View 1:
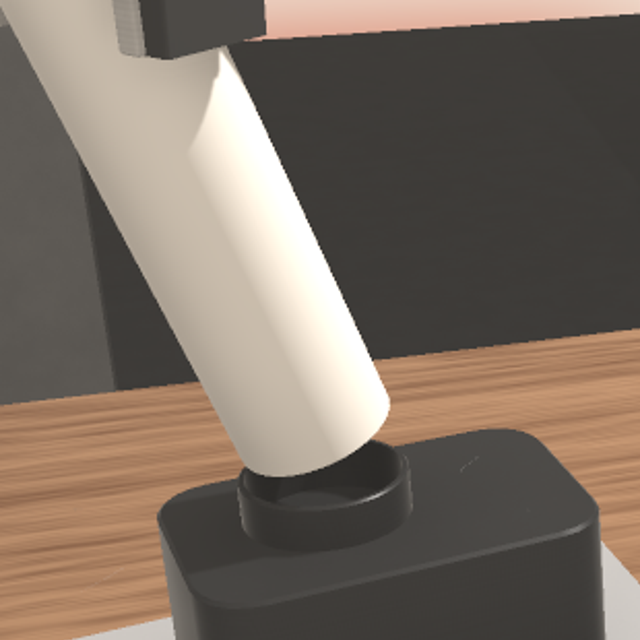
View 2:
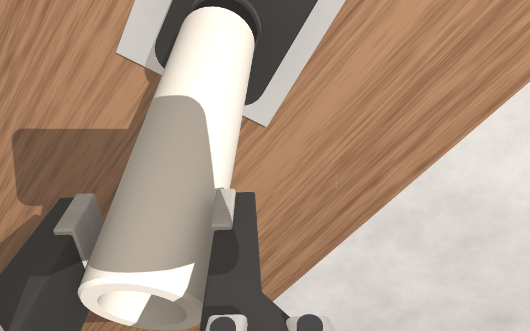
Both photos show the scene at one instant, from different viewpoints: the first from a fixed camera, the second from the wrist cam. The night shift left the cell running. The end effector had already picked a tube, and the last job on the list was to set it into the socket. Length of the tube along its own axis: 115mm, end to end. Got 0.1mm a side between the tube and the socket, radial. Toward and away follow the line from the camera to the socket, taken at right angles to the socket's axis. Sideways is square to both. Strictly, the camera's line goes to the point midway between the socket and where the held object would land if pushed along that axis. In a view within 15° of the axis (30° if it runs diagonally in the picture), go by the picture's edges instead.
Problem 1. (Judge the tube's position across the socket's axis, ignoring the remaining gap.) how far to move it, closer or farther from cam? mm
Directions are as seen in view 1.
closer, 0.8 mm
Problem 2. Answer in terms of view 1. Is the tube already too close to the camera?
No
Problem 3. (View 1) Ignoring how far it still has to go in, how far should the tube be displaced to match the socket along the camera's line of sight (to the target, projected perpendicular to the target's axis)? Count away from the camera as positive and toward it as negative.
-0.8 mm
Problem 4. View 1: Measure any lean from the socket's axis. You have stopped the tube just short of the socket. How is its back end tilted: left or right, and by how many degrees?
Left, 16°
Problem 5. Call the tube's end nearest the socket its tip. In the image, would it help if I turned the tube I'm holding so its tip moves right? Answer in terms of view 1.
No
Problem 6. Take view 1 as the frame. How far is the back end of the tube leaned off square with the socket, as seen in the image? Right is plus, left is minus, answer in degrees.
-16°
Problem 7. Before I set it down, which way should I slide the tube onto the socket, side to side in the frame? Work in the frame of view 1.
Right
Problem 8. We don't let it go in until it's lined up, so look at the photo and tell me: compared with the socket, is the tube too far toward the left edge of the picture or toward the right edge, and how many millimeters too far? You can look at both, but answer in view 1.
Toward the left edge, 0.7 mm
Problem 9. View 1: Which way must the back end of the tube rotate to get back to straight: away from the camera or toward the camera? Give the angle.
Away from the camera, 8°
